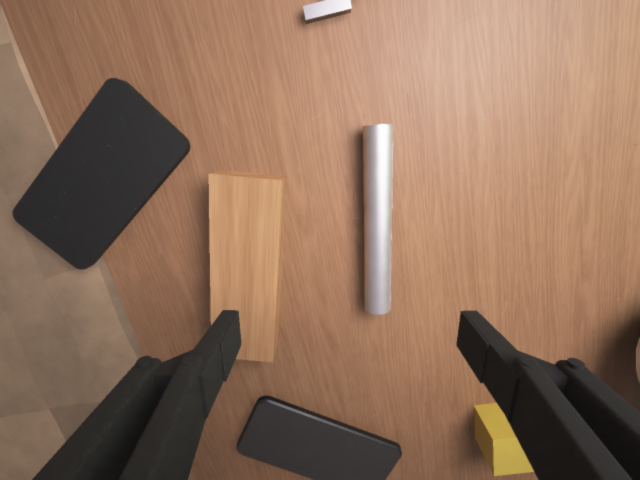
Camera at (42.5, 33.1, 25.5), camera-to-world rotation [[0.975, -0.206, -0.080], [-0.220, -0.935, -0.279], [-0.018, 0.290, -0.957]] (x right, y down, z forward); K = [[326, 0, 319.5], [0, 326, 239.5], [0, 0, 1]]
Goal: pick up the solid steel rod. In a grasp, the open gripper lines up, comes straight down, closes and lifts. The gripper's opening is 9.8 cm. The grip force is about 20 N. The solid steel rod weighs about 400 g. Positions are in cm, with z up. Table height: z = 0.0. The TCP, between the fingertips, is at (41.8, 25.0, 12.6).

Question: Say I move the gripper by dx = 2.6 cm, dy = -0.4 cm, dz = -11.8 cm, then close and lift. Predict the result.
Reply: It's held firmly, and lifts cleanly.

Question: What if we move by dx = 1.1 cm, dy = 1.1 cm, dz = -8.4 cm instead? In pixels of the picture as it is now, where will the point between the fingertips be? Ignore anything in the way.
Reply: (353, 243)

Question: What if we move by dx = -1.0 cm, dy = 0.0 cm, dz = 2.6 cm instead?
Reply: (328, 369)

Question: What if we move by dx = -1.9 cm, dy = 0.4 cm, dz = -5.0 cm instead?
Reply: (310, 282)

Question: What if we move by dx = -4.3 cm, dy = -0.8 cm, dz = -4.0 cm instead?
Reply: (275, 315)
